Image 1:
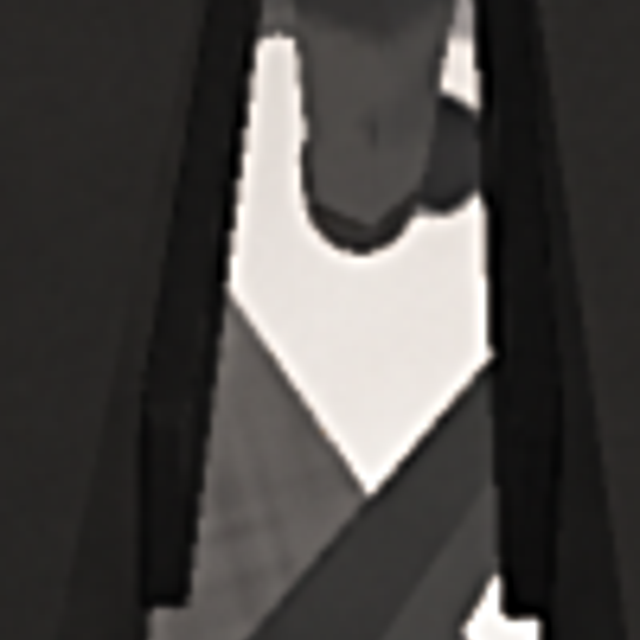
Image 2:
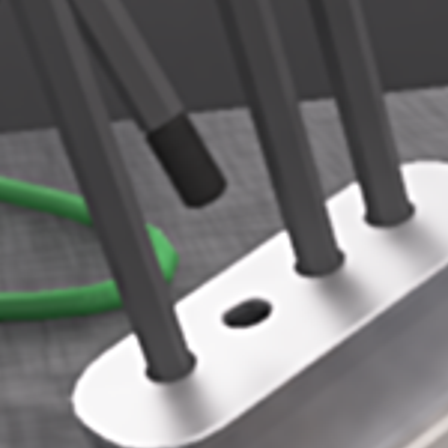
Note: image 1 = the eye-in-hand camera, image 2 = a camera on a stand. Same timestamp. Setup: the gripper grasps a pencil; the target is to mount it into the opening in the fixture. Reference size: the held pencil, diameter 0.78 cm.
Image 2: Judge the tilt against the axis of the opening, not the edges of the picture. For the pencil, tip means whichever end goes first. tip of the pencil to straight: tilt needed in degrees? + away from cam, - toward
+16°
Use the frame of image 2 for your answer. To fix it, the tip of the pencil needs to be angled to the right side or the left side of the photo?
It needs to be angled to the left side.
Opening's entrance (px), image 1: [430, 152]
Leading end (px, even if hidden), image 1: [361, 192]
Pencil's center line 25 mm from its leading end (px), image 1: [363, 128]
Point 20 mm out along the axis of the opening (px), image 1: [370, 187]
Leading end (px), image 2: [209, 199]
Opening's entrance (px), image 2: [246, 312]
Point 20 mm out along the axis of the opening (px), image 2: [214, 213]
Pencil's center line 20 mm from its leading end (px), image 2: [145, 92]
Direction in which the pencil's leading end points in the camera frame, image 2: [0.53, 0.83, 0.16]
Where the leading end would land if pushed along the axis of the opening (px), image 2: [246, 312]
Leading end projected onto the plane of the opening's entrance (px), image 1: [430, 152]
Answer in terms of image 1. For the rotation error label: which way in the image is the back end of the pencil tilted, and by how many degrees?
Right, 13°
